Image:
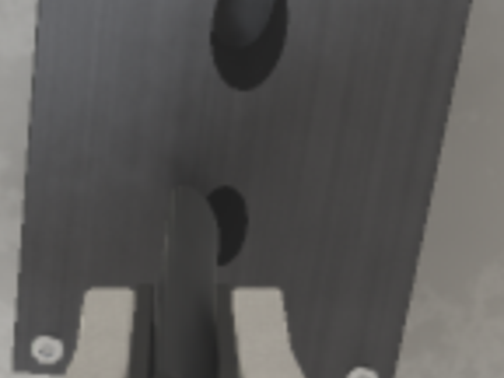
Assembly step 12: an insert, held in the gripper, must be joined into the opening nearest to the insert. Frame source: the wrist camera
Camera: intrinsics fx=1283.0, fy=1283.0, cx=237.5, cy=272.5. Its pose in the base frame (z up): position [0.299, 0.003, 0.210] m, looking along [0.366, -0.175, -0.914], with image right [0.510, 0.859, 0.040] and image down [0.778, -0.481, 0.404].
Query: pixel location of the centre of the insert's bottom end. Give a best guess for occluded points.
[194, 218]
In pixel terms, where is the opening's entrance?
[221, 226]
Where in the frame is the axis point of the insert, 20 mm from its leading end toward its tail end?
[189, 277]
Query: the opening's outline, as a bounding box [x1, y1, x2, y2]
[196, 186, 247, 266]
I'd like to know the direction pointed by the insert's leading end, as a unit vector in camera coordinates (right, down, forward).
[0.00, -0.44, 0.90]
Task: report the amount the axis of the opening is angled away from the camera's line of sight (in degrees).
22°
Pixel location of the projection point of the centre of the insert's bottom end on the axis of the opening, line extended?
[222, 236]
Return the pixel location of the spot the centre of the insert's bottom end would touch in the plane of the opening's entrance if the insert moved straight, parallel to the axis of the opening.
[193, 208]
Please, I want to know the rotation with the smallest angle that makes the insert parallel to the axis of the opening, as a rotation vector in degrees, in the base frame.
[-3, -1, 0]
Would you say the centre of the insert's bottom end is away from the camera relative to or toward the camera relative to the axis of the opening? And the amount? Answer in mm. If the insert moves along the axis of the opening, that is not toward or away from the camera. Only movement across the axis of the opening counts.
toward, 3 mm
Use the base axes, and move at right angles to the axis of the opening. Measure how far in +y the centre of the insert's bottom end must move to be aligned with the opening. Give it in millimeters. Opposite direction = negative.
2
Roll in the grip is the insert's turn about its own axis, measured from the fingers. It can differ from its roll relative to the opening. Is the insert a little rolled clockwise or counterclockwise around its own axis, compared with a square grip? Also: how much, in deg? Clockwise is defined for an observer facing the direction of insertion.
counterclockwise, 23°
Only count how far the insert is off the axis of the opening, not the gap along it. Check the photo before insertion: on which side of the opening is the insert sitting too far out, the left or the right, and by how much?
The left, 4 mm
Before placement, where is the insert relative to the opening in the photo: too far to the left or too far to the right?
It's too far to the left.
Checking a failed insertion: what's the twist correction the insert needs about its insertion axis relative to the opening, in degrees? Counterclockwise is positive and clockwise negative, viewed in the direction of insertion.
-30°
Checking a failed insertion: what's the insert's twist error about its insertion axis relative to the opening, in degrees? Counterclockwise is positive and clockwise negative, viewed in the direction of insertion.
30°
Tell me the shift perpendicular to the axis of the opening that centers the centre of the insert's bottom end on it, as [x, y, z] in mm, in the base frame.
[4.8, 2.1, 0.0]
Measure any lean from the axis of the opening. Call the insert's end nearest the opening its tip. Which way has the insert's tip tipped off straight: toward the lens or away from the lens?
Toward the lens, by 2°.
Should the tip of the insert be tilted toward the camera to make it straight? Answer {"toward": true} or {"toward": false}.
{"toward": false}
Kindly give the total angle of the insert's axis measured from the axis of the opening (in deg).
3°
